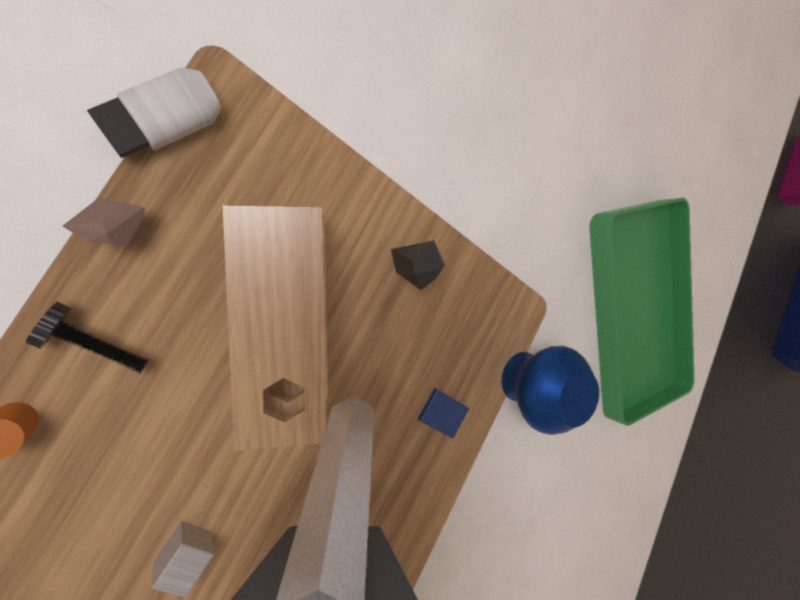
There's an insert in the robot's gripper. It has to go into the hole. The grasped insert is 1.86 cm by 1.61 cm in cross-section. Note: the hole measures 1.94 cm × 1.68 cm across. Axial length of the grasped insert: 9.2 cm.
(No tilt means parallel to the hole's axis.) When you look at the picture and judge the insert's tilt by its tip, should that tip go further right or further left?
The tip should go further left.

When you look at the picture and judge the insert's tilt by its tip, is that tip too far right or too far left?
The tip is too far right.

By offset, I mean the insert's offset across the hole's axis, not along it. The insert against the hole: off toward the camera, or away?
away

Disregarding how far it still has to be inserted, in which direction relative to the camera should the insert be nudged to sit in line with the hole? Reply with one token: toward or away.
toward

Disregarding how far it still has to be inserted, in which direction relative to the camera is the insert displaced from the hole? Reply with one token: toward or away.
away

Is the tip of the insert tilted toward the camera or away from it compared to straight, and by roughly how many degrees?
Toward the camera, 2°

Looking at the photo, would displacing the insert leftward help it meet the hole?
Yes
